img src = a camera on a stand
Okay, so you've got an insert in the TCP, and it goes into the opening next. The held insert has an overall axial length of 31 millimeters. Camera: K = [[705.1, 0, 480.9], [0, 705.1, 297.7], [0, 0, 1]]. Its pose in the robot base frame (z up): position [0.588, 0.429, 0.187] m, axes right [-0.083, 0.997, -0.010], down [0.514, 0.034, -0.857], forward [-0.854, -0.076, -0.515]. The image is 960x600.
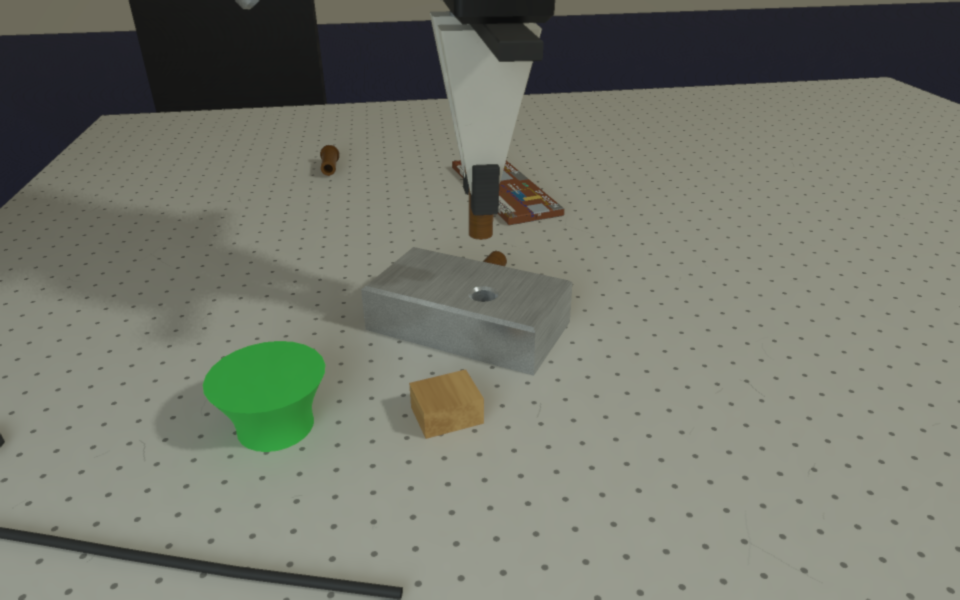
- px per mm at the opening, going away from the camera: 1.1
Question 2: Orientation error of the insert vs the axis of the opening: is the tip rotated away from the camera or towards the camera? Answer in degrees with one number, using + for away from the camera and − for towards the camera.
+0.9
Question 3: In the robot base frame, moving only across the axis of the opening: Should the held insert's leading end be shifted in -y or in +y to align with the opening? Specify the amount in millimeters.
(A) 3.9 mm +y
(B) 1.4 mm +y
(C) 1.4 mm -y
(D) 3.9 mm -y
B
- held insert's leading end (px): (480, 234)
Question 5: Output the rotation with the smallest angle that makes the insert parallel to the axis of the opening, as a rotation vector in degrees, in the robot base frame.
[2, -1, 0]
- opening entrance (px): (483, 294)
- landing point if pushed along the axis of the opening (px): (481, 287)
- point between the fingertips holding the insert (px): (480, 200)
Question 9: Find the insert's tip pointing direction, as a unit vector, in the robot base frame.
[-0.01, -0.03, -1.00]
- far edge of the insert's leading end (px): (480, 228)
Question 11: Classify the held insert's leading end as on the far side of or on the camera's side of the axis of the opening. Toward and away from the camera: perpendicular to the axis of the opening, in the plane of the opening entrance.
far side
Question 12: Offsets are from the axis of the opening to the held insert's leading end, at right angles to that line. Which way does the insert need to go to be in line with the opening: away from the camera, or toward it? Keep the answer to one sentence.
It needs to go toward the camera.
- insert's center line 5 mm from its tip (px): (480, 223)
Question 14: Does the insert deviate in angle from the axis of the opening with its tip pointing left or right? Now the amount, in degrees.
left, 1.5 degrees
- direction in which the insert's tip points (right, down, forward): [-0.02, 0.85, 0.53]
